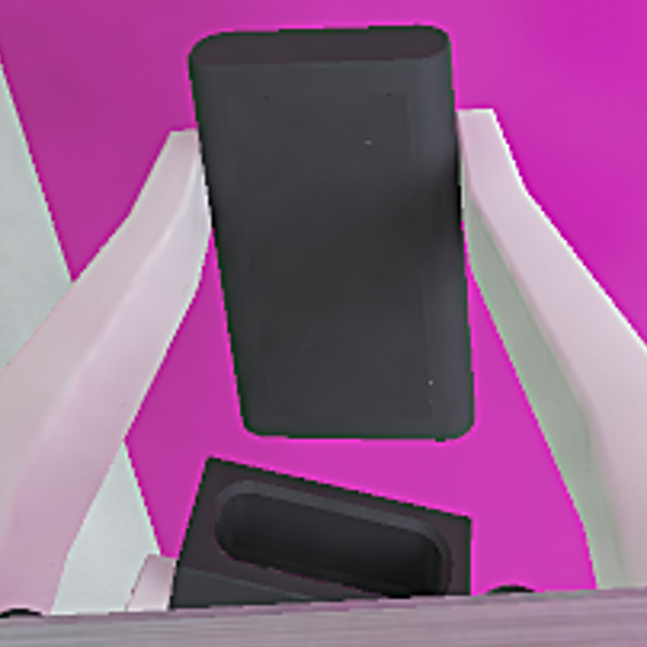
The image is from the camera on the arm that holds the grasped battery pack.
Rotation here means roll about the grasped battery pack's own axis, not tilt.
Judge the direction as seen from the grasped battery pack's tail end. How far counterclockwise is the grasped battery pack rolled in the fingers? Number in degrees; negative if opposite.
-6
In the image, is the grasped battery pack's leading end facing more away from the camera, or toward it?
Away
